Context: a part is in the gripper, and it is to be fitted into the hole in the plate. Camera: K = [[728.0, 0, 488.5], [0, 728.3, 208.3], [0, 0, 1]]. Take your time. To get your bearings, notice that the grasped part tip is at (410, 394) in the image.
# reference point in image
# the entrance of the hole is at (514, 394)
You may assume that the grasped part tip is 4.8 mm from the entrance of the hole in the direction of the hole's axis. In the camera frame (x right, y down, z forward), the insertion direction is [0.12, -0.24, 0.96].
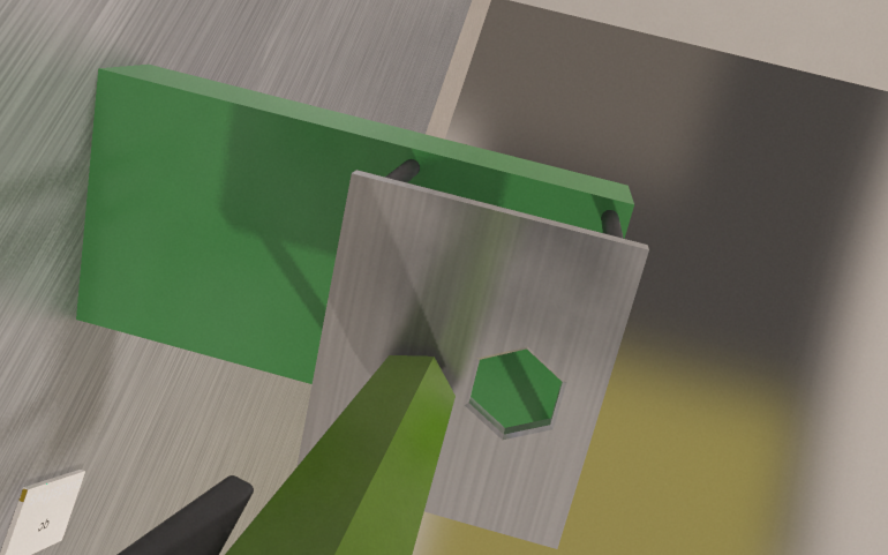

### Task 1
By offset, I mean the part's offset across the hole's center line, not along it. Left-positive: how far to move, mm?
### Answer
-24 mm
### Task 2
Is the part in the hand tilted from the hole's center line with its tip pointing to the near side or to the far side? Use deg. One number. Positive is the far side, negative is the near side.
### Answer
15.2
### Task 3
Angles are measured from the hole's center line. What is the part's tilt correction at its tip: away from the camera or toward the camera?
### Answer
The tip needs 15.2° toward the camera.
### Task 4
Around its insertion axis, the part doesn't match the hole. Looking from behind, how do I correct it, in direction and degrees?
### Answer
Counter-clockwise by 17.1°
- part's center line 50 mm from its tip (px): (371, 468)
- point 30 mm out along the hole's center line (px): (502, 467)
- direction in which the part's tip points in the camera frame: [0.02, 0.01, 1.00]
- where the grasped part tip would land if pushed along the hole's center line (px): (415, 385)
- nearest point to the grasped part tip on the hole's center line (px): (513, 404)
